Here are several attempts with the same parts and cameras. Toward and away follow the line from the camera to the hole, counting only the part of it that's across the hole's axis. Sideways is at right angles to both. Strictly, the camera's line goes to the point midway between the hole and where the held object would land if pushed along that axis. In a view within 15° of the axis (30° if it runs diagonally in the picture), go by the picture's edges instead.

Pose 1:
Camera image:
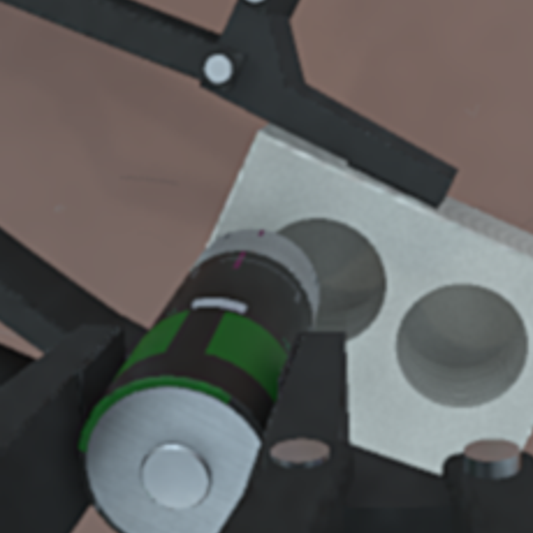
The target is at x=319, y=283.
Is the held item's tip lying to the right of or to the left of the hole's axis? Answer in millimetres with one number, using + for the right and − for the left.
-8.8
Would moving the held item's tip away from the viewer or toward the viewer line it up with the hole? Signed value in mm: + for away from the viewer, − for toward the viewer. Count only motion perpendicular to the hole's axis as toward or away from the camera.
-5.0
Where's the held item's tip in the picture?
x=254, y=291
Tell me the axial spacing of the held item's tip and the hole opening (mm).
4.4

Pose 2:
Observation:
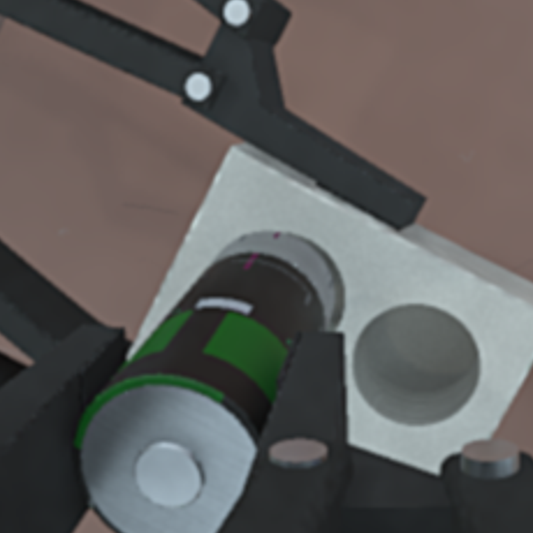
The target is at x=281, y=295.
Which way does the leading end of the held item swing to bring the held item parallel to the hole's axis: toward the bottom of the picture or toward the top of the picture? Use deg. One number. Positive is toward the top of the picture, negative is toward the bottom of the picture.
-4
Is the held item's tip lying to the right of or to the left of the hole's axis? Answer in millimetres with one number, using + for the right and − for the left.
0.1
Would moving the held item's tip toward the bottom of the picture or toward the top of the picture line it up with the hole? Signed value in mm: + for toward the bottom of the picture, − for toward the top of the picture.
2.6
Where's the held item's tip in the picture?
x=270, y=293
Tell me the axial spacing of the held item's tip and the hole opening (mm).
10.6

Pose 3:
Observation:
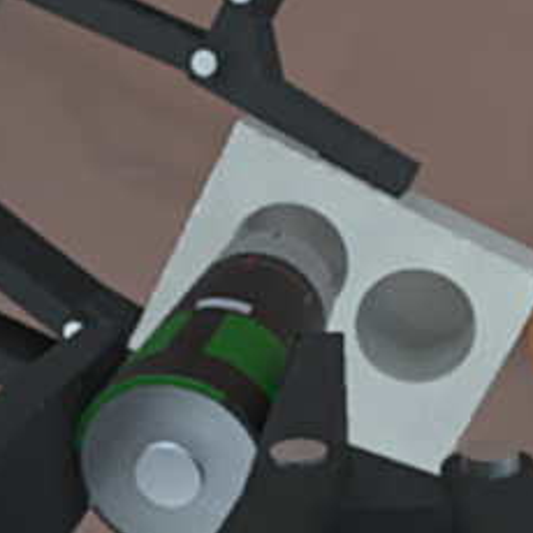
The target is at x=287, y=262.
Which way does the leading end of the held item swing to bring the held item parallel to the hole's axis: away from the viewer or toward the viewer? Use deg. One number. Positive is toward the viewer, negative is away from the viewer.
0
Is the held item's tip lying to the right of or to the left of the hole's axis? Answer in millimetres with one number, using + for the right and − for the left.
0.0
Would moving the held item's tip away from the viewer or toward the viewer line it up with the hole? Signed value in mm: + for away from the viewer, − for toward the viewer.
0.0
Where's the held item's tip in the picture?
x=270, y=293
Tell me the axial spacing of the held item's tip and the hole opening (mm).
21.3

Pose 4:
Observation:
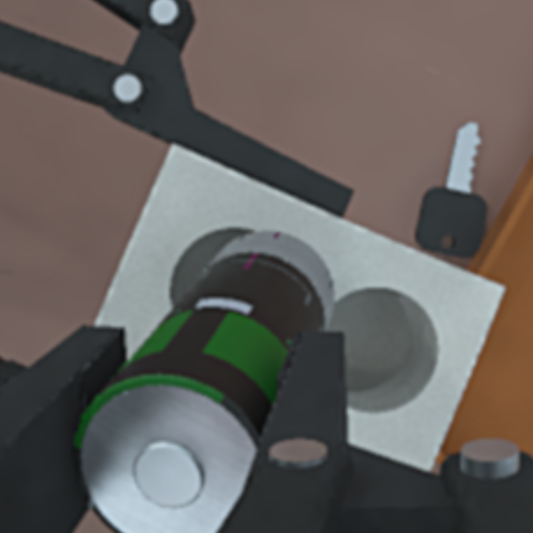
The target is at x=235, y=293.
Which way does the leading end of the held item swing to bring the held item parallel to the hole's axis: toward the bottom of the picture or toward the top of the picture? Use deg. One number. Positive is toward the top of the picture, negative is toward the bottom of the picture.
-10
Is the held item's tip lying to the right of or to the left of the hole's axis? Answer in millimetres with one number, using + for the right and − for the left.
5.2
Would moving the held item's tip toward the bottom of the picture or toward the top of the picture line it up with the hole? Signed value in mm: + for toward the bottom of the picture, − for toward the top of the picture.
0.6
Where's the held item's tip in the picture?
x=270, y=293
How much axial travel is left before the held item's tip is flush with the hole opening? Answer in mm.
Hard to tell when looking along the axis: probably 0 to 19 mm. A side view would help.

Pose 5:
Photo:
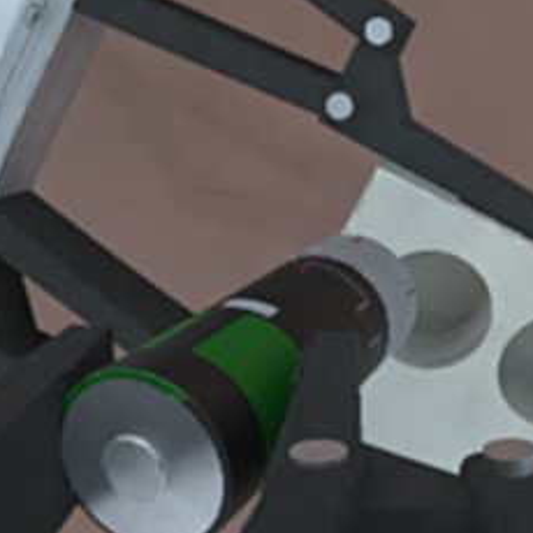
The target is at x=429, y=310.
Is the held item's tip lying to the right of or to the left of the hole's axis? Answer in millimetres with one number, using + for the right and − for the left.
-12.8
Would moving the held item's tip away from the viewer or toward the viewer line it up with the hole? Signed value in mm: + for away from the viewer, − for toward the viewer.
5.4
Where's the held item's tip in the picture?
x=354, y=297
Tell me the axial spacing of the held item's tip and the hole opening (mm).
17.0

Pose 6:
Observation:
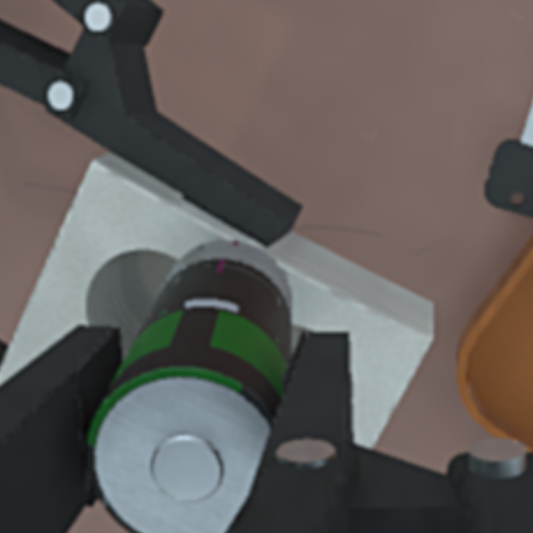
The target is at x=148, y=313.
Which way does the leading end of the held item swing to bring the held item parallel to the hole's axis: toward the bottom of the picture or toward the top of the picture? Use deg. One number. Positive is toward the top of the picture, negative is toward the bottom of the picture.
2
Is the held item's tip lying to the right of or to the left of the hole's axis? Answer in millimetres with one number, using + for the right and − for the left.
14.0
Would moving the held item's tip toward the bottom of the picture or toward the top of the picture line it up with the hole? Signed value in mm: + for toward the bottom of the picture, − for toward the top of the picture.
3.0
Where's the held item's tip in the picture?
x=228, y=302
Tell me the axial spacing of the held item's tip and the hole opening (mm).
1.4
